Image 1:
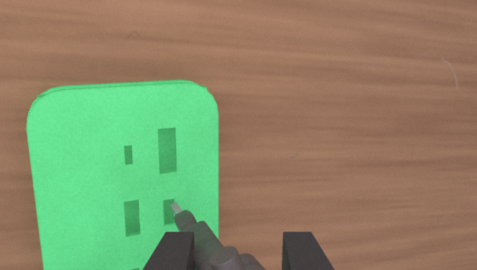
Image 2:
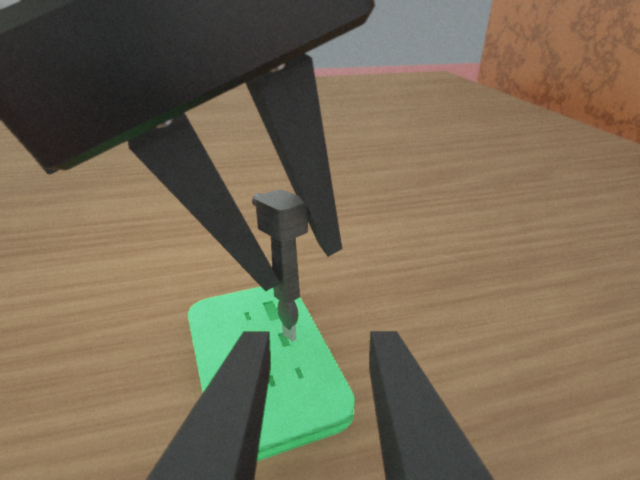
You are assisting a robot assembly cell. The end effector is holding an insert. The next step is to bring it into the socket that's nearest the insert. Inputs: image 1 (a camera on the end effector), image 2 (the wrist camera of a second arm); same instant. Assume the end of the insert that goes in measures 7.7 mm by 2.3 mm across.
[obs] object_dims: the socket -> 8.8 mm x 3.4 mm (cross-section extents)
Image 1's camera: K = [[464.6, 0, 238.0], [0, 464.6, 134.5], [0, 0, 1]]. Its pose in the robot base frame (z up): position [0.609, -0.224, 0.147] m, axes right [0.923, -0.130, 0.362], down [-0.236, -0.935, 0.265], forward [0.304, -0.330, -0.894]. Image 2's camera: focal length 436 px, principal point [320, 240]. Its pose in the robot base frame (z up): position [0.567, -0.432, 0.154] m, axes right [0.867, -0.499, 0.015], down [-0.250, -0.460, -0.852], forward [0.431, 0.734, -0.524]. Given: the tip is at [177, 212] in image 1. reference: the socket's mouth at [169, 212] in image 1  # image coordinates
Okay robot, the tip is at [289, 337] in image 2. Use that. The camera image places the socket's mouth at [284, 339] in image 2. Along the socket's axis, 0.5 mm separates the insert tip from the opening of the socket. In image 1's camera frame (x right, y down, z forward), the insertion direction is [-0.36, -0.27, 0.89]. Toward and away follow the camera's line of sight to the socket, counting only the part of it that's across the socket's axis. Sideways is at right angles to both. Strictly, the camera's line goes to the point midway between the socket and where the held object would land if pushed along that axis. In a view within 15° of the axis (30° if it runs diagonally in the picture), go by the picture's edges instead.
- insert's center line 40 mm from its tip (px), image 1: [215, 266]
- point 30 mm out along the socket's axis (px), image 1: [194, 258]
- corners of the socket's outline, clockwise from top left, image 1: [164, 201], [174, 199], [175, 223], [165, 225]
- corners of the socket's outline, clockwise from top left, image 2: [278, 333], [284, 332], [290, 344], [283, 346]
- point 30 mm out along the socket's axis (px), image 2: [282, 288]
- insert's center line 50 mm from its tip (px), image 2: [283, 242]
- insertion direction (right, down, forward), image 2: [-0.01, 0.85, 0.52]
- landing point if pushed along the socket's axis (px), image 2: [289, 338]
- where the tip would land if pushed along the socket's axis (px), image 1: [177, 212]
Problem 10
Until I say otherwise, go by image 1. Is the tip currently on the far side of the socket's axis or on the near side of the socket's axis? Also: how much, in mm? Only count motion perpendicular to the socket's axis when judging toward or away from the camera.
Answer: far side, 1.3 mm
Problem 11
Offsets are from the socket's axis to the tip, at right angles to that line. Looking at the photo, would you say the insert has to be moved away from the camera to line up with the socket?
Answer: No
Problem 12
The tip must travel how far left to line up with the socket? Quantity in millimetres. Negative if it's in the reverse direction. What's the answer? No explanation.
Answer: +2.2
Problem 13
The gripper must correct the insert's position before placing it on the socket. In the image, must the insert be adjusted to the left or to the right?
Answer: To the left
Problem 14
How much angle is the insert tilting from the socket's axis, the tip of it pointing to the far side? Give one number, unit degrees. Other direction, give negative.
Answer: +4
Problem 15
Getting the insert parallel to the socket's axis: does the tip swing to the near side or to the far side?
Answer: near side
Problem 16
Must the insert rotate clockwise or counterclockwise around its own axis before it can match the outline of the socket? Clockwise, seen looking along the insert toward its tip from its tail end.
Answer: clockwise
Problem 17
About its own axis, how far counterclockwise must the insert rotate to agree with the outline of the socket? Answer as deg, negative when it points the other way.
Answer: -21
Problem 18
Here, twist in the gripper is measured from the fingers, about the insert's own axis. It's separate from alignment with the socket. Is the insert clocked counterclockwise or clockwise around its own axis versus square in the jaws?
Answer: counterclockwise
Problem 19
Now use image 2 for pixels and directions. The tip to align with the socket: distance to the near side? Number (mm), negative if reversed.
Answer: +0.5
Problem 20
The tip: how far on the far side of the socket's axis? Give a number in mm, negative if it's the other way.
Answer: +0.5
